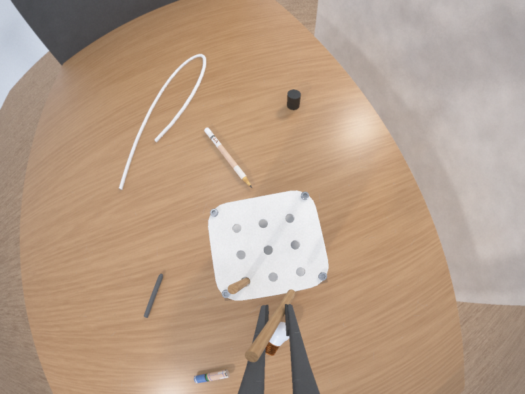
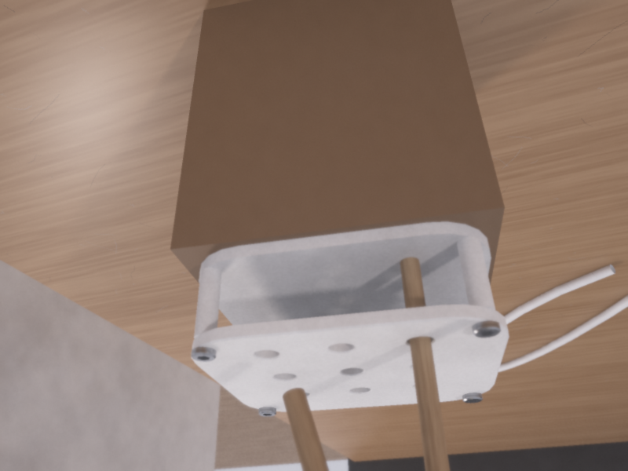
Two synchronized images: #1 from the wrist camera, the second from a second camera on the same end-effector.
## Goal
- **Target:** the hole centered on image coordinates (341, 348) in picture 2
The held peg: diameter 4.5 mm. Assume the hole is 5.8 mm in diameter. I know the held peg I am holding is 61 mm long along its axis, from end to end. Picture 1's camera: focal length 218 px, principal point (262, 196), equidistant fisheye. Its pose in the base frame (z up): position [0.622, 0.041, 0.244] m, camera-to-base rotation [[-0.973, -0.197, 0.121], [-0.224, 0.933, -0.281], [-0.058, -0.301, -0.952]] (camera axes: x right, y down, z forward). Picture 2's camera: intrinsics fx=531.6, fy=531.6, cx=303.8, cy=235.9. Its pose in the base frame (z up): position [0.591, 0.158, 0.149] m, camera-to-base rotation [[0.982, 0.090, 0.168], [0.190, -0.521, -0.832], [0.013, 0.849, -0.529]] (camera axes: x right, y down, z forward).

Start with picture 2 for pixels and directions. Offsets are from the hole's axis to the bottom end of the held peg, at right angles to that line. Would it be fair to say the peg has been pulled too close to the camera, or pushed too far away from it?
pulled

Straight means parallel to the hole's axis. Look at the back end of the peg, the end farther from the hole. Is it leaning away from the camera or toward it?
Toward it

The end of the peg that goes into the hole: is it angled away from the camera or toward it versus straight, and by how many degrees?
Away from the camera, 13°

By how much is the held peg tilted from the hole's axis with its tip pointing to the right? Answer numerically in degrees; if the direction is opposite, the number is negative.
-15

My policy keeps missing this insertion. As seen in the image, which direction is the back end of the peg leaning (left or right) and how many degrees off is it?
Right, 15 degrees

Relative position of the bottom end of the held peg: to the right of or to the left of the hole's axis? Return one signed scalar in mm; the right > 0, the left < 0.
-10.3

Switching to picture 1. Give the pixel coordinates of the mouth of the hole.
(273, 277)

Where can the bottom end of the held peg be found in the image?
(291, 293)

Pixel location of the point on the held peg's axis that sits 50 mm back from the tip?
(262, 340)

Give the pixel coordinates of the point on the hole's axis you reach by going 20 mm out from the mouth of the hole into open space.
(272, 279)

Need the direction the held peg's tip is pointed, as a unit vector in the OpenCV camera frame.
[0.32, 0.07, 0.95]

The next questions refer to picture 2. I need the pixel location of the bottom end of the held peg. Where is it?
(293, 394)

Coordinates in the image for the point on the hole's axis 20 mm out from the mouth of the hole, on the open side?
(346, 443)

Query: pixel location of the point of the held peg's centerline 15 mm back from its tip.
(315, 468)

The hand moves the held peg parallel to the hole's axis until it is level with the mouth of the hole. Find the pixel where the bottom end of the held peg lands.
(293, 335)

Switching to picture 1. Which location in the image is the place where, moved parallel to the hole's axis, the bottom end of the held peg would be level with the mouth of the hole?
(289, 290)
